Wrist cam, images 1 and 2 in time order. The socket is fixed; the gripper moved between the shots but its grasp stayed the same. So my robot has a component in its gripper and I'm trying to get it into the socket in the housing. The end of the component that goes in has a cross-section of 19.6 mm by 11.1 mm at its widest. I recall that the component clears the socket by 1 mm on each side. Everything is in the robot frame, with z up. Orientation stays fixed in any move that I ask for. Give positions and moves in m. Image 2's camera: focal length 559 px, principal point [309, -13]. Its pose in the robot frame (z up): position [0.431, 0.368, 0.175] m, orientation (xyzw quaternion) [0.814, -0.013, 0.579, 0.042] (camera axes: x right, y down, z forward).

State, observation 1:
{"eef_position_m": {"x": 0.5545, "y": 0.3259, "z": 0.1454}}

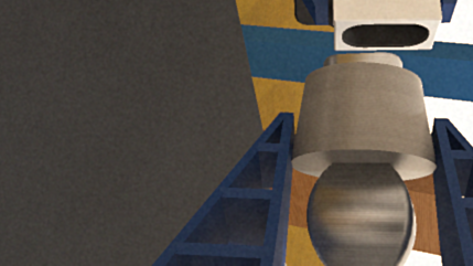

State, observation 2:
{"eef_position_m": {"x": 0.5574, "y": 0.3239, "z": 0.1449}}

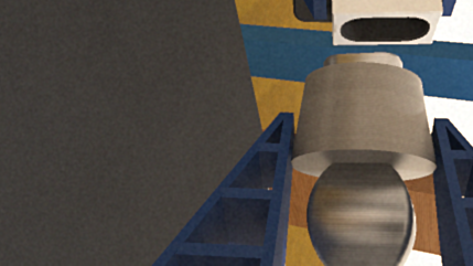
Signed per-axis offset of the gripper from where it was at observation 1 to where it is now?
{"x": 0.0029, "y": -0.0020, "z": -0.0005}
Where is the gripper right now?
{"x": 0.5574, "y": 0.3239, "z": 0.1449}
